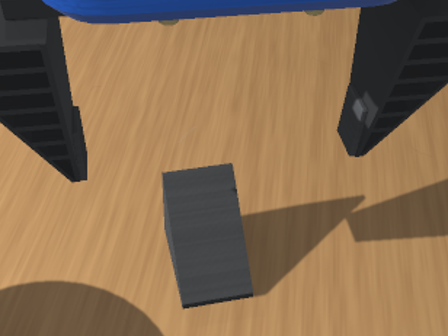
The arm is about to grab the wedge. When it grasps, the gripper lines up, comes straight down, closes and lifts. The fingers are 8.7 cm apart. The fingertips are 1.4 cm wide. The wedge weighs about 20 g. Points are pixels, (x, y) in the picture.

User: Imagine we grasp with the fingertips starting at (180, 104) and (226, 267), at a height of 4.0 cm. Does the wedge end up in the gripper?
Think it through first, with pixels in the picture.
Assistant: Way in: clear.
Between the pads: nothing. They close 0.6 cm short of it.
Answer: No.
